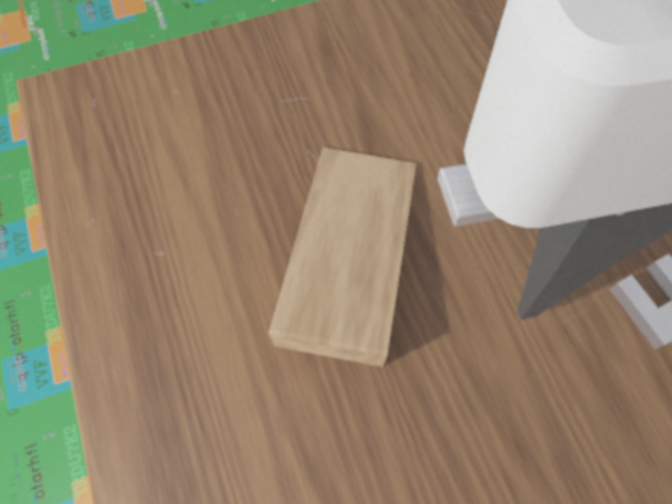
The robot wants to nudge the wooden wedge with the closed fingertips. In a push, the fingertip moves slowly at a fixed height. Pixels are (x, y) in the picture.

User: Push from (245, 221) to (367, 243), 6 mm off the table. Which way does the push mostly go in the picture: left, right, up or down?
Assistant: right

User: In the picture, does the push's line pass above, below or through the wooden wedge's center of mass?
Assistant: Above it

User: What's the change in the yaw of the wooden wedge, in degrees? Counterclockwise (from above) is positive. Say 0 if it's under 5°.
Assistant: -35
